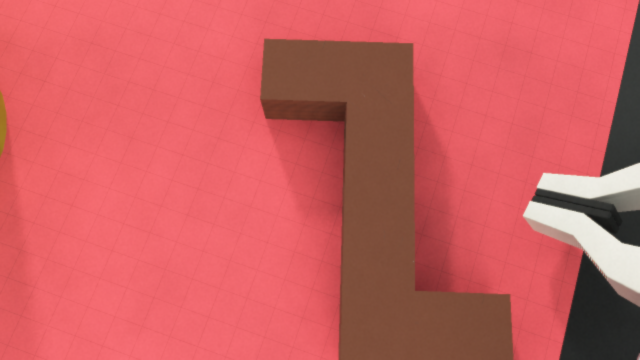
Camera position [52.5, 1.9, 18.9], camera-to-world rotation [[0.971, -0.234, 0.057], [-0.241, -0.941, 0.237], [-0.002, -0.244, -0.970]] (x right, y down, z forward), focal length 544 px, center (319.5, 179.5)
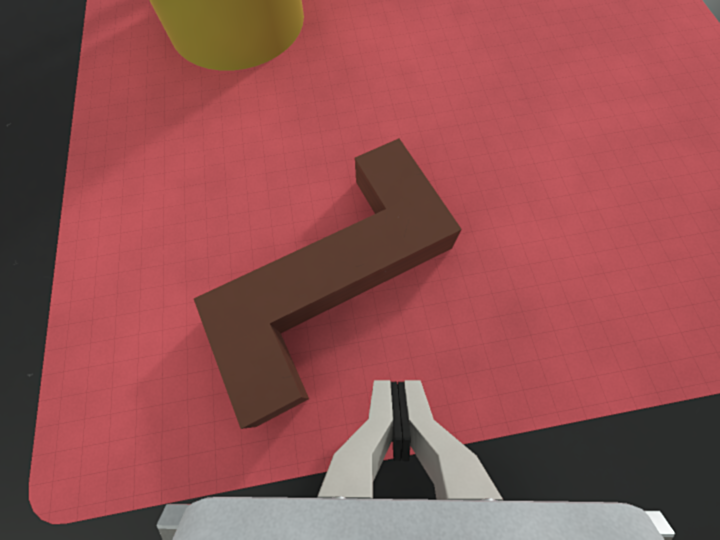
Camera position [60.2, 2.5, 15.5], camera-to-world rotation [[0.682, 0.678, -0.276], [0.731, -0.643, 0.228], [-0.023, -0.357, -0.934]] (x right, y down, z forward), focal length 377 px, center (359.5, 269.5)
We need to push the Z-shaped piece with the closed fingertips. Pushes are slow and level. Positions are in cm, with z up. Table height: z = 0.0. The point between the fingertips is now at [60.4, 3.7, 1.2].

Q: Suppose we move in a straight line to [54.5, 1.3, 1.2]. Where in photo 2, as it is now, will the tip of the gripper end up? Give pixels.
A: [247, 320]

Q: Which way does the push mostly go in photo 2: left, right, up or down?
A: left

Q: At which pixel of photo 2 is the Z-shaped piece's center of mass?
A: [333, 271]

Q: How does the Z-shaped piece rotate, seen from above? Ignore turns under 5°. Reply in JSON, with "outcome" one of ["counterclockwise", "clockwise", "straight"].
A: {"outcome": "clockwise"}

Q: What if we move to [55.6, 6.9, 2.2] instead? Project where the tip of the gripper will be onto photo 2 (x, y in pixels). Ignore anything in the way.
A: [369, 237]

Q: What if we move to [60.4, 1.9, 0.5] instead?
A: [359, 428]

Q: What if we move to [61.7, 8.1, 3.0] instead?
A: [522, 324]
